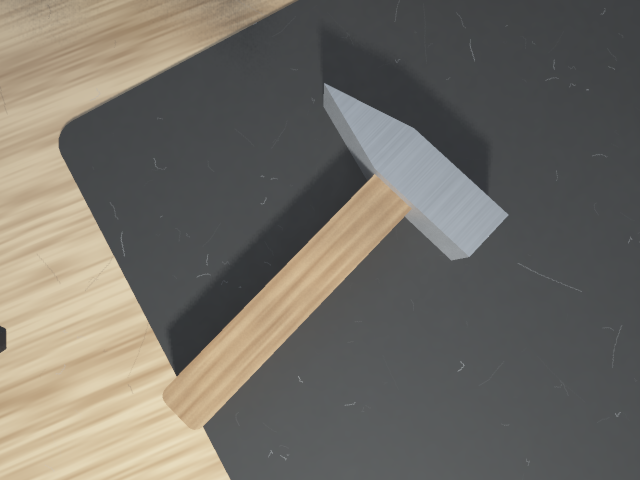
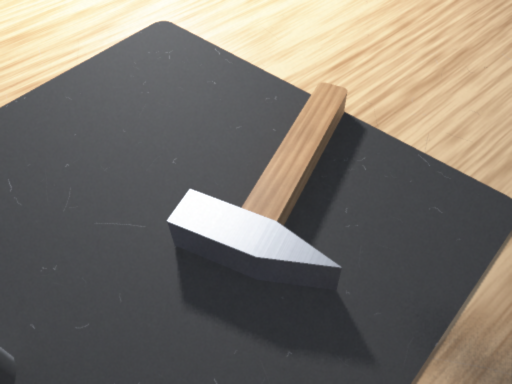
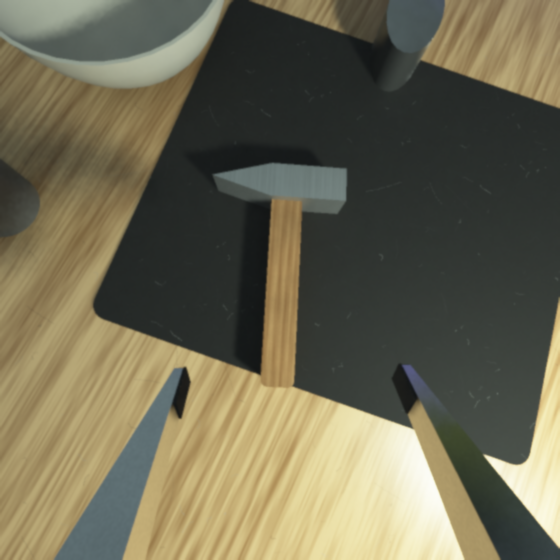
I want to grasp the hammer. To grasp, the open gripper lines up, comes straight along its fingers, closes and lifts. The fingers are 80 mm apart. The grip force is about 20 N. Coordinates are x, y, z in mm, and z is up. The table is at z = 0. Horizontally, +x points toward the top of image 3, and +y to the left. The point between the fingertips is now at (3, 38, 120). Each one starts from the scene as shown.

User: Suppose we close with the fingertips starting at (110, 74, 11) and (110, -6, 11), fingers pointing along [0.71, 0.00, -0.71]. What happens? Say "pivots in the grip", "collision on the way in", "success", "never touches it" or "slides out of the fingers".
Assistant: success

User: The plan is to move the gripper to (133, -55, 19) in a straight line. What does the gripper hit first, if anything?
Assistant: The hammer

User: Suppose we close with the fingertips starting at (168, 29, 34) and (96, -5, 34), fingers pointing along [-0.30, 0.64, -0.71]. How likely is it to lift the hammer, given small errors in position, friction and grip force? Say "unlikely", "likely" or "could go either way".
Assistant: unlikely
